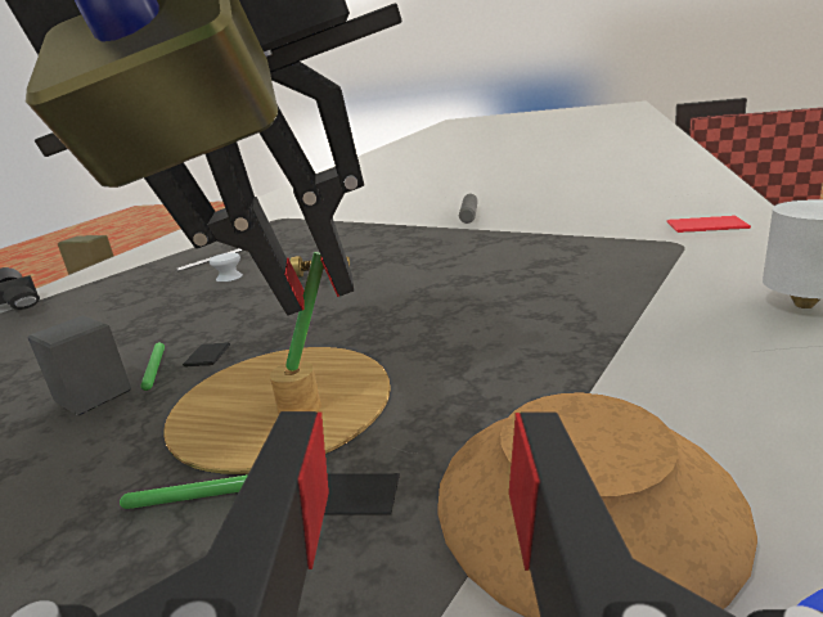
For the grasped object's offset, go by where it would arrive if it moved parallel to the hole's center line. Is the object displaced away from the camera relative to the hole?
No
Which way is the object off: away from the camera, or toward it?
toward
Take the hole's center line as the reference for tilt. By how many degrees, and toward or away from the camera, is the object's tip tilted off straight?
4 degrees, toward the camera.
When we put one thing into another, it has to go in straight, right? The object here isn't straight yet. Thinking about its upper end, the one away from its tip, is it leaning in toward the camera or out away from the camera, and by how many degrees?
Out away from the camera, 4 degrees.
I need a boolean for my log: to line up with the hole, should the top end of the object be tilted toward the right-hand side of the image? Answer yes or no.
no
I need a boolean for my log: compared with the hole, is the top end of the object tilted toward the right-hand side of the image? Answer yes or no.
yes
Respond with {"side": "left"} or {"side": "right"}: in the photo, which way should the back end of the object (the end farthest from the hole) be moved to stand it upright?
{"side": "left"}
